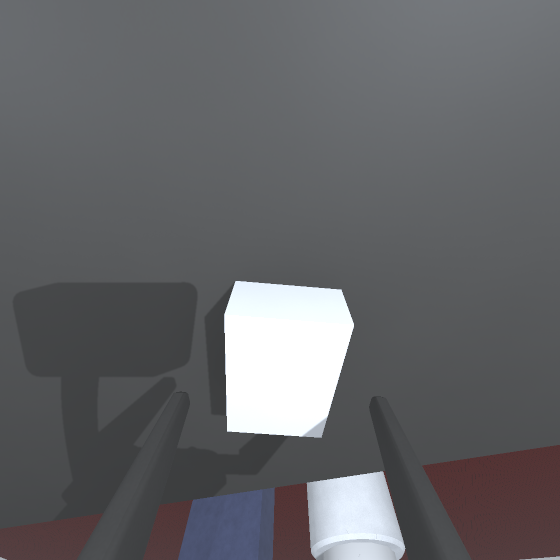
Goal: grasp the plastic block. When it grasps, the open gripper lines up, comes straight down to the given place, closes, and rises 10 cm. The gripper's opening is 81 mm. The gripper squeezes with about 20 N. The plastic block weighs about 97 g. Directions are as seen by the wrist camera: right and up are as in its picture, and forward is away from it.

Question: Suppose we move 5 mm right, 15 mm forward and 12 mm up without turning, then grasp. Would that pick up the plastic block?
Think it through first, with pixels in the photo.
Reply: Open fingertips: (209, 361) and (369, 365)
Their height above the table: 14 mm
Way in: clear.
The fingers overlap it by 13 mm from their tips.
Width at the pads: 51 mm
Once gripped, the pads press on it head-on.
Weight: about 97 g
Center of mass: (281, 364), 1 mm horizontally from the middle of where it's gripped
The pads can hold that.
Answer: Yes.

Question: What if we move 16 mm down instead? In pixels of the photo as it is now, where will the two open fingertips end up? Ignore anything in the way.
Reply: (189, 434) and (370, 439)

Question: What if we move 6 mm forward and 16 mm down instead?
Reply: (193, 426) and (366, 431)

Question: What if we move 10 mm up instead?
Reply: (189, 376) and (370, 380)

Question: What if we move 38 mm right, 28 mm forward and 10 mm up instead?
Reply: (275, 356) and (420, 360)

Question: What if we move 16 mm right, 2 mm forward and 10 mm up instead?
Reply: (226, 375) and (405, 379)
